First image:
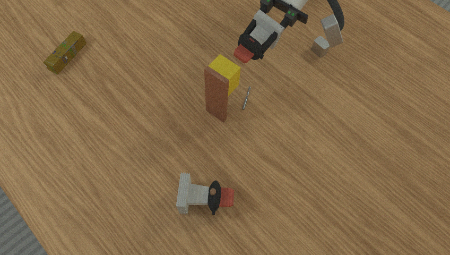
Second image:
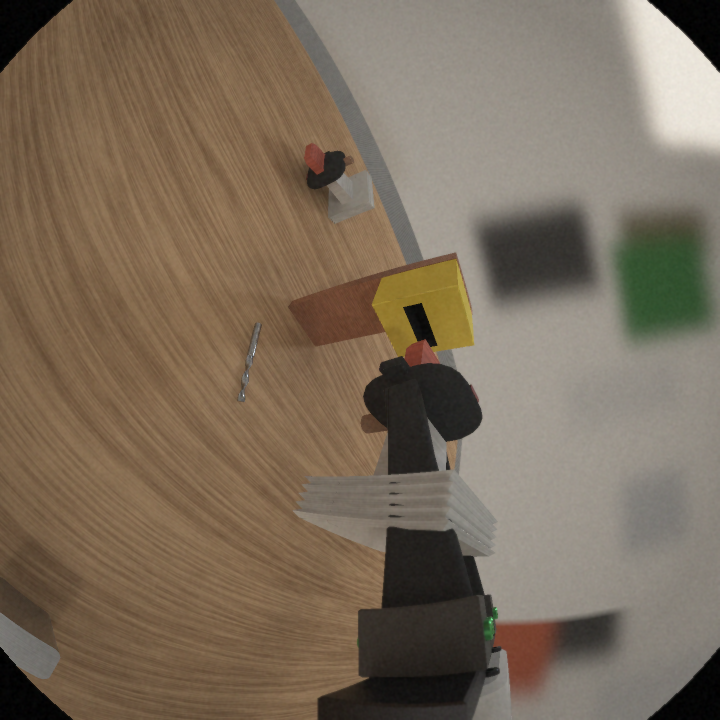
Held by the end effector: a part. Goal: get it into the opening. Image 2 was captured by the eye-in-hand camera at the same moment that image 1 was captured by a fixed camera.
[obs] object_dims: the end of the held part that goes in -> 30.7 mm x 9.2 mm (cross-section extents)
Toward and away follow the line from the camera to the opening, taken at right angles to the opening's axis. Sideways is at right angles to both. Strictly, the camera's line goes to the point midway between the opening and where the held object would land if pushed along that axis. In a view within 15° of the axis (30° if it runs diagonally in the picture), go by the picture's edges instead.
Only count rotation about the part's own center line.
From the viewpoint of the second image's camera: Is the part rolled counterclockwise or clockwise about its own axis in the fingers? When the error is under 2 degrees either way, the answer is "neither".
counterclockwise
